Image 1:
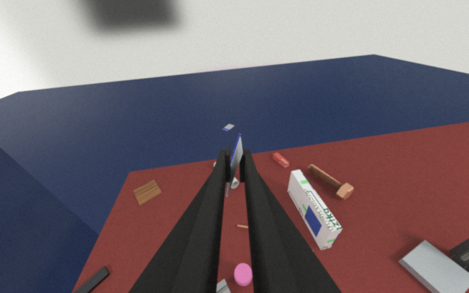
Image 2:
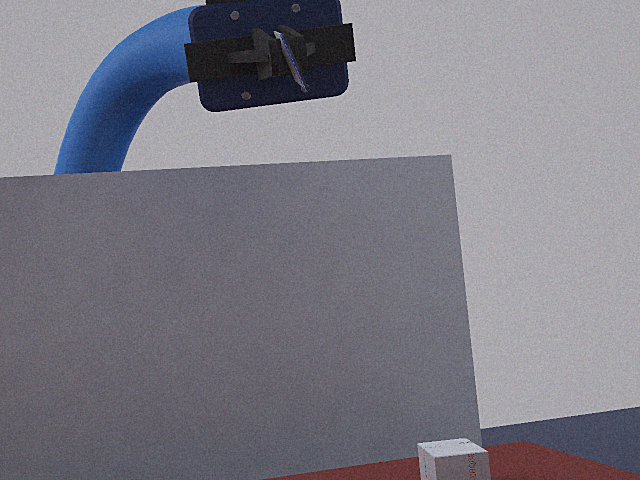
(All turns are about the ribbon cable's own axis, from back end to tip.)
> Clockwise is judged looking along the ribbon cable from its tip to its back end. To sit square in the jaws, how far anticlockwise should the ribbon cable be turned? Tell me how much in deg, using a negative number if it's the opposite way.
-17.5

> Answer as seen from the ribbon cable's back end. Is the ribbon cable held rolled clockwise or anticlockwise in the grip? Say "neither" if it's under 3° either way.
clockwise

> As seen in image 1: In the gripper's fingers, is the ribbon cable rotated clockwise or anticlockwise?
clockwise

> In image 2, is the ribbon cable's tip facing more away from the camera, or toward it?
toward

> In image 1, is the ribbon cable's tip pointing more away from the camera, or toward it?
away
